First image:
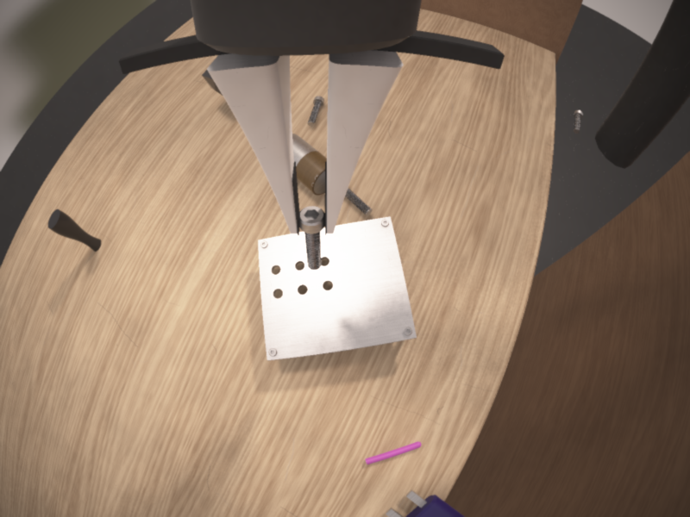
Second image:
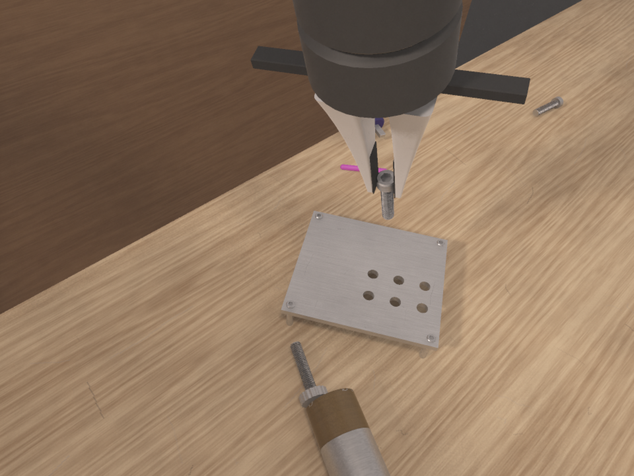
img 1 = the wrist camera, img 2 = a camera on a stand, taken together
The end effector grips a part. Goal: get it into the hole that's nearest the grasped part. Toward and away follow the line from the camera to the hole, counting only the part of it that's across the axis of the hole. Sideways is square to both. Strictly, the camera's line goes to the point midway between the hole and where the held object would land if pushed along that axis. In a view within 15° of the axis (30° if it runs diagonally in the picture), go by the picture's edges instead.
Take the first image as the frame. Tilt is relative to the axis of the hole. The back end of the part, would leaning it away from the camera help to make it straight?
No
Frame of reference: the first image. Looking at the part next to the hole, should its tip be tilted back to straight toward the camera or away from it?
Its tip should be tilted back away from the camera.
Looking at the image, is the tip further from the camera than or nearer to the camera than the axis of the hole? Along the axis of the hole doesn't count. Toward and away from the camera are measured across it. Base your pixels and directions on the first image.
nearer
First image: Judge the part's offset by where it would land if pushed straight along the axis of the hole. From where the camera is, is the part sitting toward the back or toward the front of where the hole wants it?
front
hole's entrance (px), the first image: [327, 285]
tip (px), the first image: [314, 264]
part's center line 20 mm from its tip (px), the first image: [313, 243]
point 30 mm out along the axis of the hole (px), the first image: [321, 273]
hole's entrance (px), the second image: [373, 274]
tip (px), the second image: [388, 215]
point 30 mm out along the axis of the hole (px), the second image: [379, 249]
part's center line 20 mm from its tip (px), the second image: [387, 198]
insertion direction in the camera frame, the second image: [-0.07, 0.63, 0.77]
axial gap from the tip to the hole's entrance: 61.3 mm
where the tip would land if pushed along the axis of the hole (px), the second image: [373, 269]
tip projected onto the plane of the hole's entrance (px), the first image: [328, 291]
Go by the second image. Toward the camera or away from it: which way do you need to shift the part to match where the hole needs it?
Toward
